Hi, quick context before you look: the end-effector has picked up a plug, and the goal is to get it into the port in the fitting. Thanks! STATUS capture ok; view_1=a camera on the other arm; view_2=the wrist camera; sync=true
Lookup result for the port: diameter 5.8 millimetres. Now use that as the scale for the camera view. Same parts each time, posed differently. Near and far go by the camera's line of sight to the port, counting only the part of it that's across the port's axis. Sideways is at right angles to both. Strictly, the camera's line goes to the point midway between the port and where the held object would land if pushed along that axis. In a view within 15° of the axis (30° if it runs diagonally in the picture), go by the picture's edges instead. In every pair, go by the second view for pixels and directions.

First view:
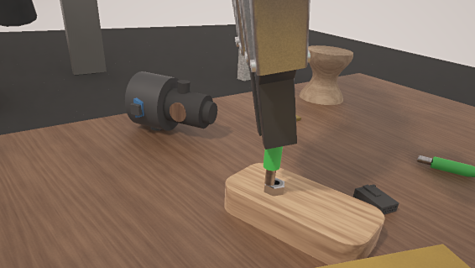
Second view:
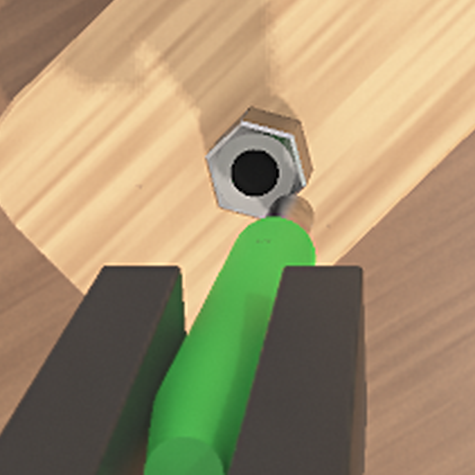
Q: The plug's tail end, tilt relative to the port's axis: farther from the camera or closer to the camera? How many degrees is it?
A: 0°

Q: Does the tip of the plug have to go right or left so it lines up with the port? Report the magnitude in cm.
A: left, 0.61 cm

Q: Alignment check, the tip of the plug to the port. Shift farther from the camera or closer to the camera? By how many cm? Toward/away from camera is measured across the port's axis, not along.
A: closer, 0.19 cm

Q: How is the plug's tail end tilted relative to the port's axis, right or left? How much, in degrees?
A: 0°
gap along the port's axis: 0.15 cm

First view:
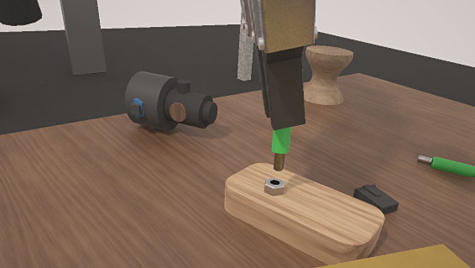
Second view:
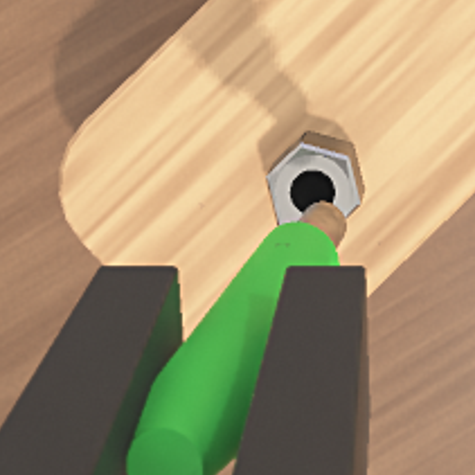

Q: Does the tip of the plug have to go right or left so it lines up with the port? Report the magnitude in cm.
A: left, 0.28 cm

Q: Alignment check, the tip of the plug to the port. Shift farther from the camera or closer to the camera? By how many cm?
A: farther, 0.11 cm

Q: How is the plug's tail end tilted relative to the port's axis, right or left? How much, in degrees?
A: left, 7°
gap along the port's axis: 0.95 cm

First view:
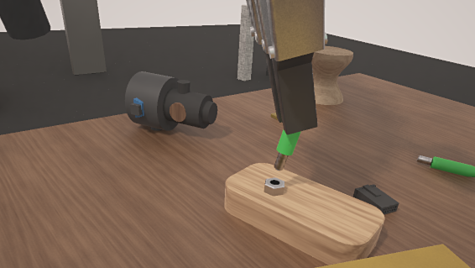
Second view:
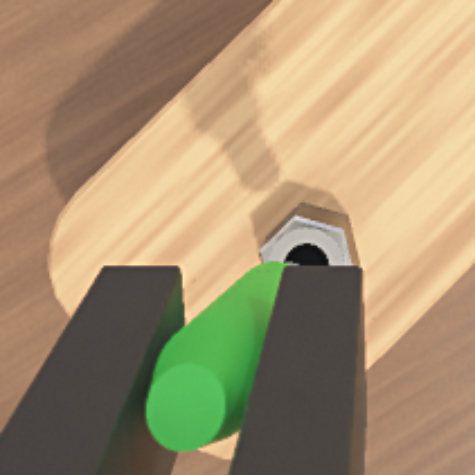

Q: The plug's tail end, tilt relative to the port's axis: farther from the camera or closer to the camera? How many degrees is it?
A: closer, 11°

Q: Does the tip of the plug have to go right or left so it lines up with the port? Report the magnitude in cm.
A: right, 0.09 cm

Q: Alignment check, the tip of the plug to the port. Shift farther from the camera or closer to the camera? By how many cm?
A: farther, 0.06 cm
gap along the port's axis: 0.82 cm
